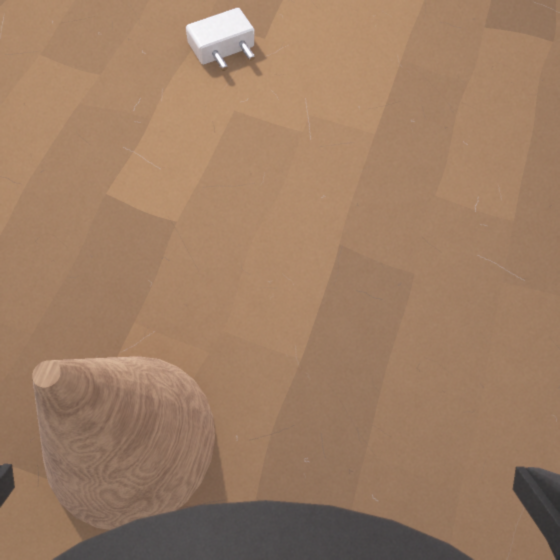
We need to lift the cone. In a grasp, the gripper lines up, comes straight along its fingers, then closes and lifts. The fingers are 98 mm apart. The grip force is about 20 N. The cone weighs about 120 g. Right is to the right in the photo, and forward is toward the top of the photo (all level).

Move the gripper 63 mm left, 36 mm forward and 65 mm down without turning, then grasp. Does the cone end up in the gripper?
Yes.

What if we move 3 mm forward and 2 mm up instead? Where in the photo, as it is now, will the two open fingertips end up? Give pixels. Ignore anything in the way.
[12, 457] and [515, 460]

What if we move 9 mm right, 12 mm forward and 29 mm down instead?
[105, 438] and [494, 440]

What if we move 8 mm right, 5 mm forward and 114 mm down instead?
[159, 494] and [414, 495]

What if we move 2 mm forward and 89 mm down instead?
[121, 496] and [408, 497]

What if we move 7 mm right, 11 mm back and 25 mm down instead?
[82, 539] and [509, 540]
